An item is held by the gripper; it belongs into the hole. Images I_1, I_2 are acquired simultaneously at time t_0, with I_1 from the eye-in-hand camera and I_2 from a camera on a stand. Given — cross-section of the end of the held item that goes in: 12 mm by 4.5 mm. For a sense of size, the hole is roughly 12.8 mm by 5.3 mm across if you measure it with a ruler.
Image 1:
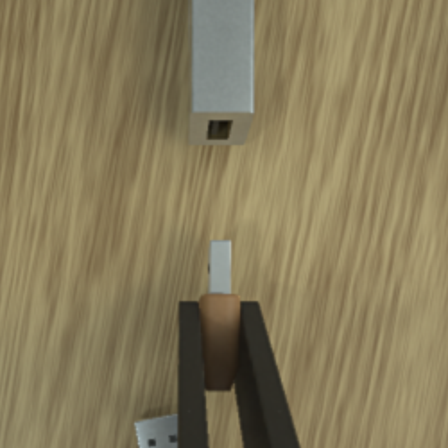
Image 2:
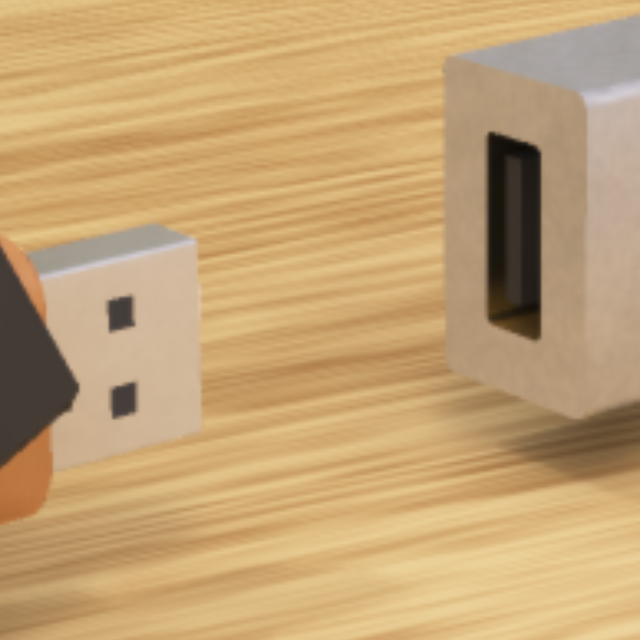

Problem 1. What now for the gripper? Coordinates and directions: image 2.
It's lined up and straight, so slide it straight in.

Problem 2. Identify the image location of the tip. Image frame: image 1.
(218, 244)

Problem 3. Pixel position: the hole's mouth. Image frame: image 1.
(219, 130)

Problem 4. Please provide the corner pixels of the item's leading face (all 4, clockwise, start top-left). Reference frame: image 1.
(210, 239), (230, 239), (226, 248), (207, 248)

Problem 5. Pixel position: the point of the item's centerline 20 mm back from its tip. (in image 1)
(218, 331)

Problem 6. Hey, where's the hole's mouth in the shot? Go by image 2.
(513, 236)

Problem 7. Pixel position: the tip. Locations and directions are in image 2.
(180, 327)

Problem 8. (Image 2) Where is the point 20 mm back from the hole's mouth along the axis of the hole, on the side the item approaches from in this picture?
(258, 302)

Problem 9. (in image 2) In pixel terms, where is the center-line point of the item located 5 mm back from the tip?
(110, 344)

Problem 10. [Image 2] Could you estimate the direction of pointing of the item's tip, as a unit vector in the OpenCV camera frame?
[0.81, -0.20, 0.56]

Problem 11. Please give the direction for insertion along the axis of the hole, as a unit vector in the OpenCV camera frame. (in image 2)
[0.80, -0.20, 0.56]

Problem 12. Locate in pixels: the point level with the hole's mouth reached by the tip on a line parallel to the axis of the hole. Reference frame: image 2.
(513, 241)

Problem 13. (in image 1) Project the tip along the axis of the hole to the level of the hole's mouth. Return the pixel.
(219, 130)
